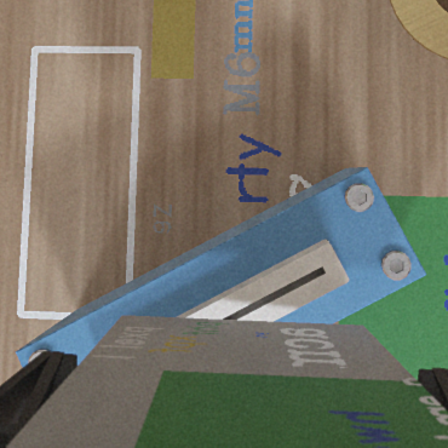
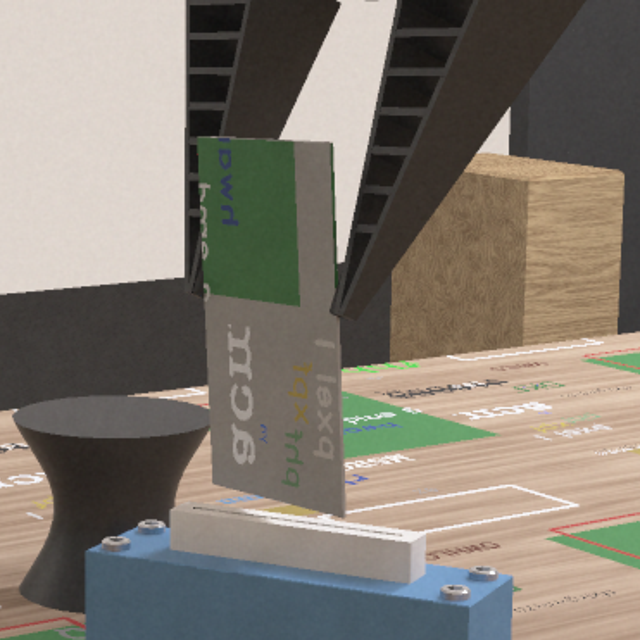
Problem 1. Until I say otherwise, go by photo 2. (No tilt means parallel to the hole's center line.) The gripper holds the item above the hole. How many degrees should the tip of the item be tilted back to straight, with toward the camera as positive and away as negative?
-1.8°
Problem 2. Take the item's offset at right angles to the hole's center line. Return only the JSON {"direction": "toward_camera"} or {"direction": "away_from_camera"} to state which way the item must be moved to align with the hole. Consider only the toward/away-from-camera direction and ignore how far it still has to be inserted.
{"direction": "toward_camera"}
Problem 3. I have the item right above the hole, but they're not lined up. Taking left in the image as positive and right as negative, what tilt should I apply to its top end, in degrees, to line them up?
-3.2°
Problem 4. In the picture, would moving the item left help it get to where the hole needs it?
No
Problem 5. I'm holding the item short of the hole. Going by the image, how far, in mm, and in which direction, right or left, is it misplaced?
4.6 mm, left
